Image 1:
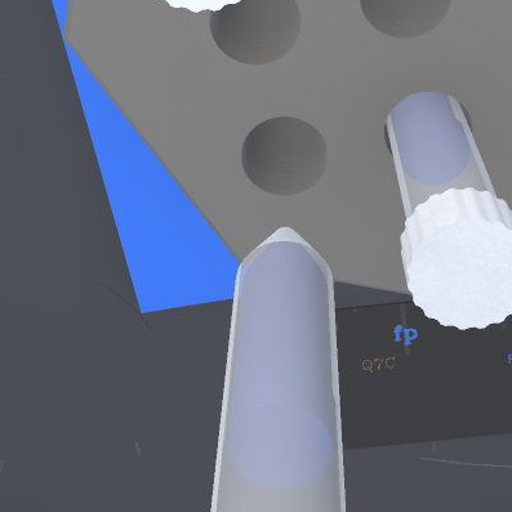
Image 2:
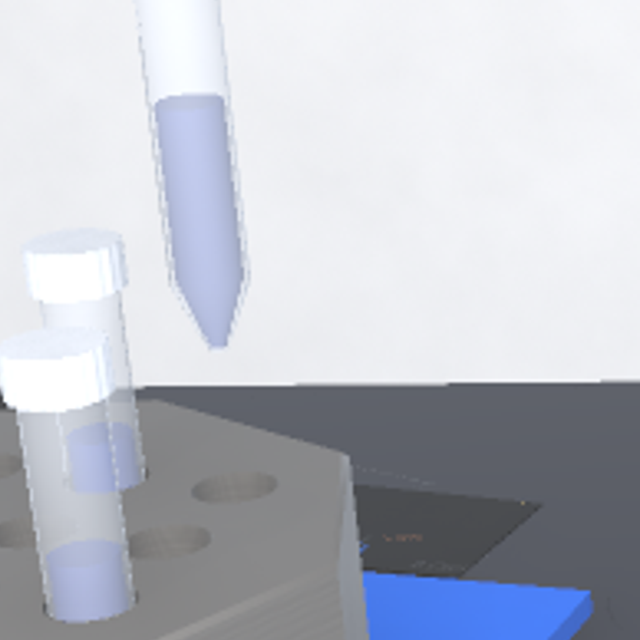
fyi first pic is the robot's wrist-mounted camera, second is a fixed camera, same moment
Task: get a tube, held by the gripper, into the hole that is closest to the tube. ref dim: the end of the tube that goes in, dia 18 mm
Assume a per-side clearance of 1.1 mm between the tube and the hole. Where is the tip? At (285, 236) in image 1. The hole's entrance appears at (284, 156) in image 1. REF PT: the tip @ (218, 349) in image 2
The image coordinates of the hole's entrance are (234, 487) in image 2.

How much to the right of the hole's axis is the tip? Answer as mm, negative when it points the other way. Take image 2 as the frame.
0.2
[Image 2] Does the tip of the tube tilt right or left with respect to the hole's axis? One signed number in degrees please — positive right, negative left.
0
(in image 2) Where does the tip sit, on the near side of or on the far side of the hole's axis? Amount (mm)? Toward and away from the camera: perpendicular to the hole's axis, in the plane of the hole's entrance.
1.0 mm to the far side
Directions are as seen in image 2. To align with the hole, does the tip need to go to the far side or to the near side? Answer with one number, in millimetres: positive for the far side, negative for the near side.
-1.0
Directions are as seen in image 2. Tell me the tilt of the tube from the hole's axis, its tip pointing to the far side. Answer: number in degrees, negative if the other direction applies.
0
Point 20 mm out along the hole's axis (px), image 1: (283, 199)
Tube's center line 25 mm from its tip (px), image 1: (283, 312)
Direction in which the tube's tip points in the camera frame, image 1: [0.02, -0.33, 0.95]
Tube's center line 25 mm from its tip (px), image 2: (205, 243)
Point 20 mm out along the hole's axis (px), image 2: (224, 406)
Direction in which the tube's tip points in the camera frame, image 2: [0.03, 0.92, 0.40]
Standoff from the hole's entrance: 33.4 mm
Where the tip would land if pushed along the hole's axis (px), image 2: (235, 485)
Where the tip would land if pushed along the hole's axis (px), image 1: (286, 160)
